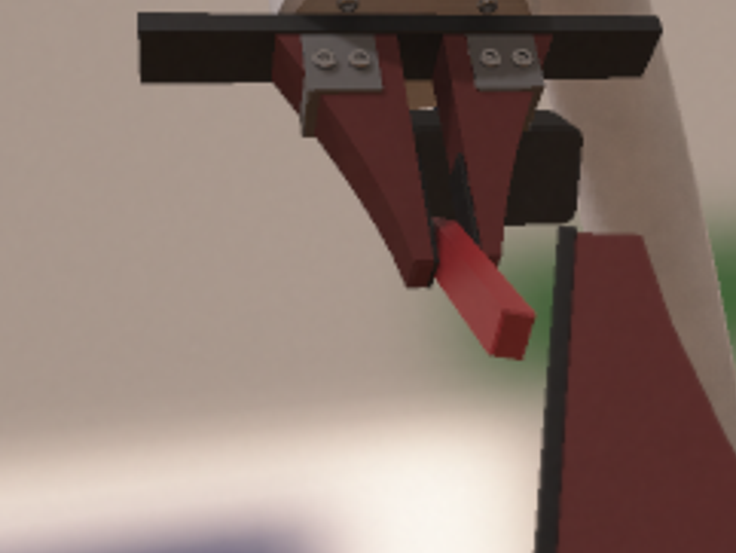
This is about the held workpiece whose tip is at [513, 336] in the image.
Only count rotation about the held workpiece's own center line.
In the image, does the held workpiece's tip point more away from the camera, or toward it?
Toward
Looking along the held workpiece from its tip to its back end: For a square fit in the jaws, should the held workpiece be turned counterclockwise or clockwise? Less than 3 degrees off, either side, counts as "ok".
Counterclockwise
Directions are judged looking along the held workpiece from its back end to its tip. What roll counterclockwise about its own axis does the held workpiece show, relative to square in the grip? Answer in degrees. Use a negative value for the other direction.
+15
